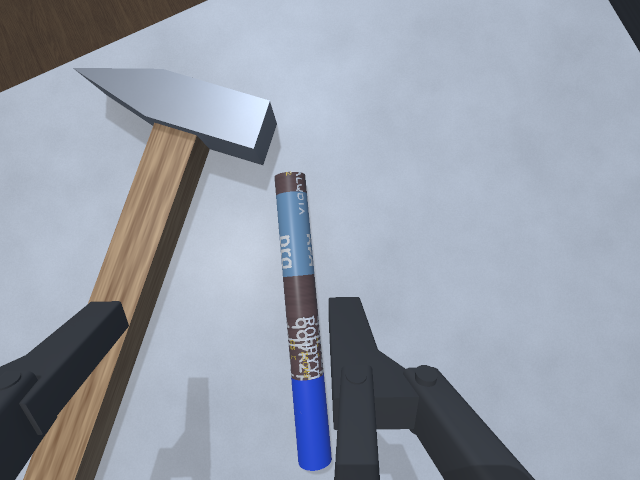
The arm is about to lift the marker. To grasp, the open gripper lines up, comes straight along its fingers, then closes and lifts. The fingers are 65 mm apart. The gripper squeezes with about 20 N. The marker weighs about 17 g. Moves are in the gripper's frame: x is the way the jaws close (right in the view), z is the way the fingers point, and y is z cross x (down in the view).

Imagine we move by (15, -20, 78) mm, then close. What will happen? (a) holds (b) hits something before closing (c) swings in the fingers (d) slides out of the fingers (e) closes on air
a

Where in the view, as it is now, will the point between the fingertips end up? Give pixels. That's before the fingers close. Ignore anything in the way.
(289, 184)
